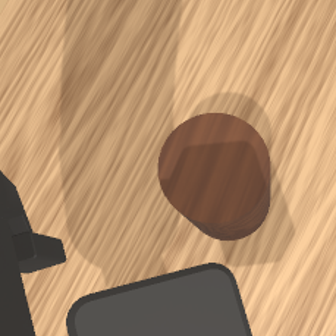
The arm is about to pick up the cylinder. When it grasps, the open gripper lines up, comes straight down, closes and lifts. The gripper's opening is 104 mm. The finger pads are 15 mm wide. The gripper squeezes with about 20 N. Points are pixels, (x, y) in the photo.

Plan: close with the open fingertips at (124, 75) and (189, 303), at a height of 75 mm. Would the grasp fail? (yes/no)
yes
